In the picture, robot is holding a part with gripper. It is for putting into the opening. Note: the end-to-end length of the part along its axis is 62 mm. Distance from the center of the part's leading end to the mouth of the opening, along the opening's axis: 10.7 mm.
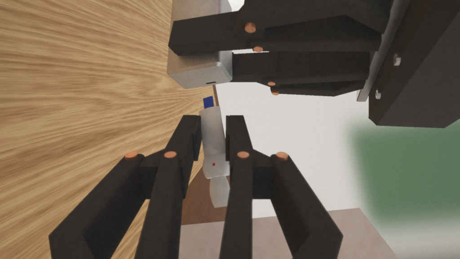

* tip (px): (207, 97)
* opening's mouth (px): (211, 82)
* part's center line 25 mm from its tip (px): (213, 138)
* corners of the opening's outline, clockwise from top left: (205, 83), (215, 81), (216, 82), (206, 84)
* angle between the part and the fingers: 48°
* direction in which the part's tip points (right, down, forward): [-0.14, -0.95, 0.28]
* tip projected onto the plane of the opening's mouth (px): (208, 80)

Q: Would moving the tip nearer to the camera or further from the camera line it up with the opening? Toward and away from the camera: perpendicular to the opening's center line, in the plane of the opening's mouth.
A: further

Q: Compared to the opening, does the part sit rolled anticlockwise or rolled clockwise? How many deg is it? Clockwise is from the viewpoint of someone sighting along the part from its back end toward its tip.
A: Hard to tell from this view: somewhere between 35° clockwise and 11° anticlockwise. I'd look again from closer, or from another side.

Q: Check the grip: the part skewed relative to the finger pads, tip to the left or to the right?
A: left

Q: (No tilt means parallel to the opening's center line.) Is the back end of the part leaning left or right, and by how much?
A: Right, 8°

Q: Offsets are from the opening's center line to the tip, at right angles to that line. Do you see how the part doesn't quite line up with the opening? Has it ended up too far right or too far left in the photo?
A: It's ended up too far left.

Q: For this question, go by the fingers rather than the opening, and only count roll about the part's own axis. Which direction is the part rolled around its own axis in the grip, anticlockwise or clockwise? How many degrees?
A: Can't tell exactly from this view: probably between 8° anticlockwise and 54° anticlockwise. I'd look again from closer, or from another side.
